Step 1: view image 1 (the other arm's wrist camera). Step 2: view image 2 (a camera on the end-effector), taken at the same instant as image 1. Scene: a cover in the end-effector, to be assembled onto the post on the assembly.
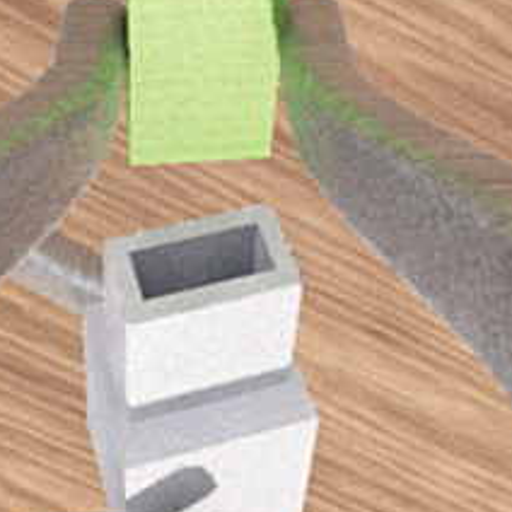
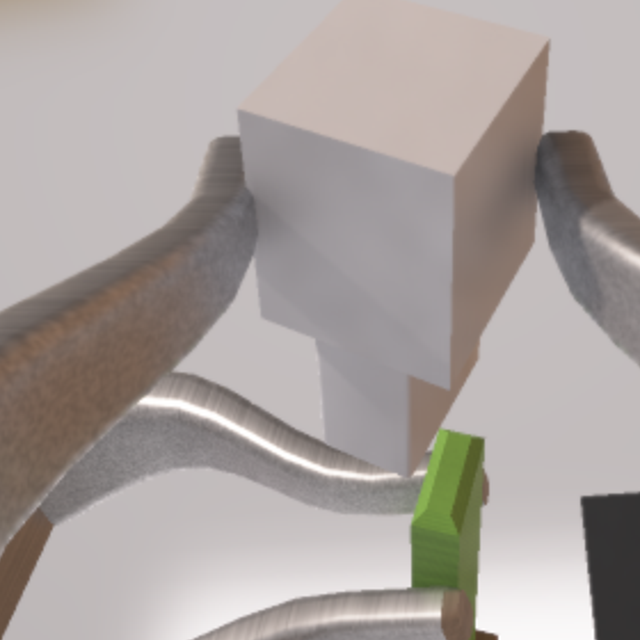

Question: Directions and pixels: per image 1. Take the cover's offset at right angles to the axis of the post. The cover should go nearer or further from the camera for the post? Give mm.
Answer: Further, 6.8 mm.

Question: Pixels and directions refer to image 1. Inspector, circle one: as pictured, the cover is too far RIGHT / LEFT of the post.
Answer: Right
